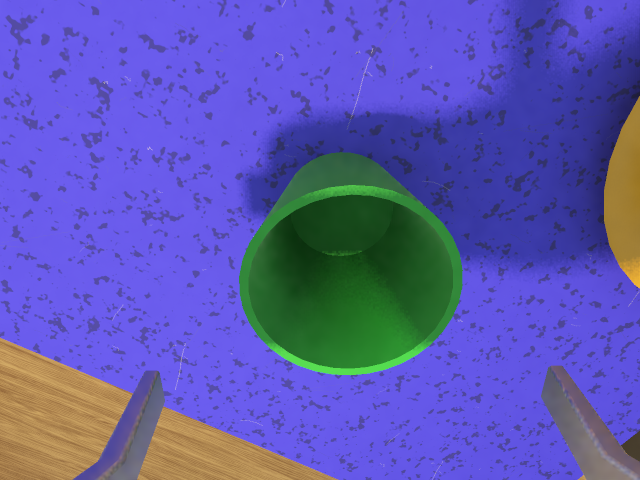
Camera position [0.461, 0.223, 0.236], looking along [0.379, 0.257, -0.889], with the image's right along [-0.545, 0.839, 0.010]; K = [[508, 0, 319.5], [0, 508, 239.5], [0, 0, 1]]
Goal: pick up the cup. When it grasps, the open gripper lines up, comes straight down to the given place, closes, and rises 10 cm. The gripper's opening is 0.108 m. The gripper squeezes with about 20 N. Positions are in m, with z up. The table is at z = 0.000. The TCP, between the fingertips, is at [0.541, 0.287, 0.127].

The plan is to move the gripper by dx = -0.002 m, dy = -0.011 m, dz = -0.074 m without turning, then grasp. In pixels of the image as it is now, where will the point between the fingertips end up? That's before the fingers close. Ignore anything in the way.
[321, 239]

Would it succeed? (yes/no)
yes

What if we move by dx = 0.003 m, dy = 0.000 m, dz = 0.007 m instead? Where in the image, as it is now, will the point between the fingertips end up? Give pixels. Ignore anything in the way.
[348, 411]

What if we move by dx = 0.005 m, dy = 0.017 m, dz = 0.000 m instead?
[392, 418]

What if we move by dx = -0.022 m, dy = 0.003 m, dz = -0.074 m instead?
[377, 220]
